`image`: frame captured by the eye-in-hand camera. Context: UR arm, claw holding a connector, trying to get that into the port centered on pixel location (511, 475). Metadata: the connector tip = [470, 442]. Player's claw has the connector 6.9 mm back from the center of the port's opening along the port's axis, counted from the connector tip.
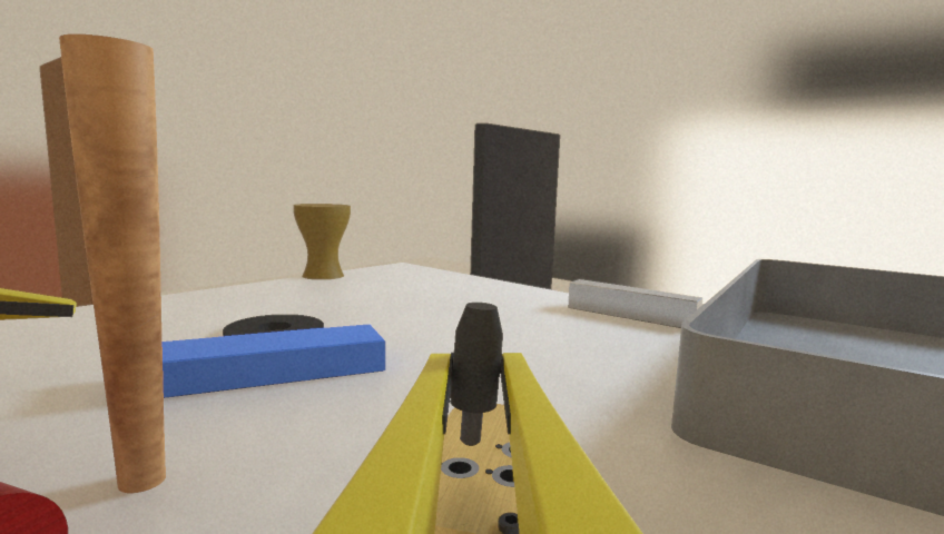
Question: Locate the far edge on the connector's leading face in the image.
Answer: [470, 438]
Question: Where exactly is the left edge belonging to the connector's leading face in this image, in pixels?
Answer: [462, 441]
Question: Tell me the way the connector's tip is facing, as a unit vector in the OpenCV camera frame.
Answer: [-0.08, 0.98, 0.17]
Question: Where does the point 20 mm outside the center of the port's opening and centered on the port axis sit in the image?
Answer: [515, 402]
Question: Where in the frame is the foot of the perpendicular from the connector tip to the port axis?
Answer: [512, 451]
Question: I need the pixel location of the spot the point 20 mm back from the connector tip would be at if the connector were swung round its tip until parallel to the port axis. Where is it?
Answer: [472, 369]
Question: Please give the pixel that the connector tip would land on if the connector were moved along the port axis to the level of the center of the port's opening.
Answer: [469, 466]
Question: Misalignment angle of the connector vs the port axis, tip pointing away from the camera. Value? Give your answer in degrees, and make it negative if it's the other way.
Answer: 0
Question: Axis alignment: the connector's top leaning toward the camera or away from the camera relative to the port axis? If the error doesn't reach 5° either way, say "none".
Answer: none
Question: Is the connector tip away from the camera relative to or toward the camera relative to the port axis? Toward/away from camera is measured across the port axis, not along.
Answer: Away
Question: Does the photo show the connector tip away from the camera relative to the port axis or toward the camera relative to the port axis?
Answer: Away
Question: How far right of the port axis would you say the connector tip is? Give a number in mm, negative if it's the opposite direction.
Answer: -11
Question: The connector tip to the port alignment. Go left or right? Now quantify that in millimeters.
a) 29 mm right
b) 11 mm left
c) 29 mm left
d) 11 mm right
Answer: d
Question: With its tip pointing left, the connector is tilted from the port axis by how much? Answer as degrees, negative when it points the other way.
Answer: 3
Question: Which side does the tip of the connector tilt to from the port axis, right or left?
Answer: Left
